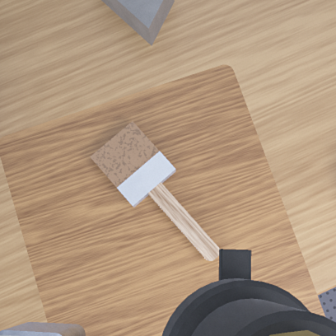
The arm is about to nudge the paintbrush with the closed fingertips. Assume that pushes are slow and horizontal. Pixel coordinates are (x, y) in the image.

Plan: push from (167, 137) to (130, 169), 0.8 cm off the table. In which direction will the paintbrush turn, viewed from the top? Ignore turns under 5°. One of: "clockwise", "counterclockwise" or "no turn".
counterclockwise
